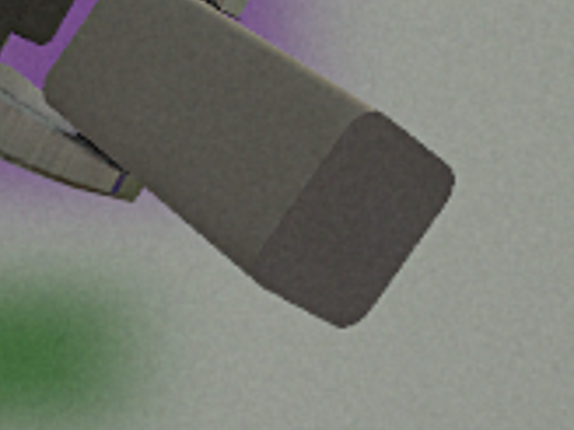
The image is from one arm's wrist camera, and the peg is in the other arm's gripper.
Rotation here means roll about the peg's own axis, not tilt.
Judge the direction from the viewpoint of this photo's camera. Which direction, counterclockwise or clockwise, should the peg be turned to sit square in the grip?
Counterclockwise

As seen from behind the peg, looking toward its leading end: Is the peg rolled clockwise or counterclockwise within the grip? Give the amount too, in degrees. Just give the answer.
8° counterclockwise
